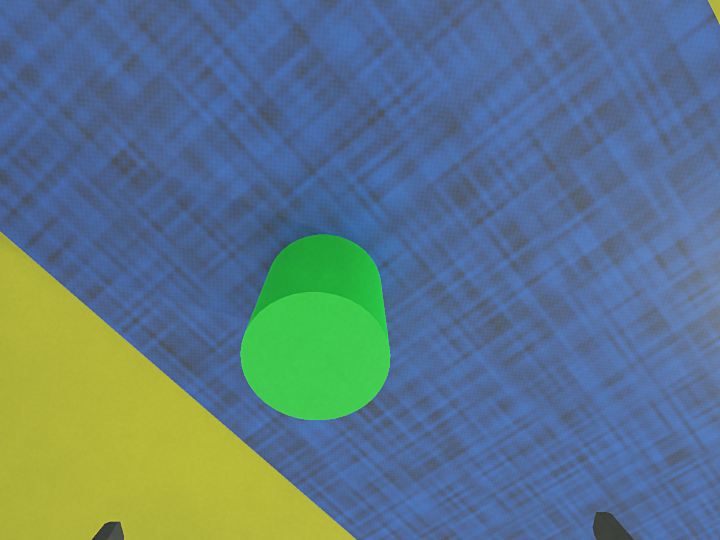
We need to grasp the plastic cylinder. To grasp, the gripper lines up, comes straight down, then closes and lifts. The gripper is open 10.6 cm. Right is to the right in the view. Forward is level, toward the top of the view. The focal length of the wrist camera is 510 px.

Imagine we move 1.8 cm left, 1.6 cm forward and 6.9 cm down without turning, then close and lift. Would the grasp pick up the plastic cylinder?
Yes
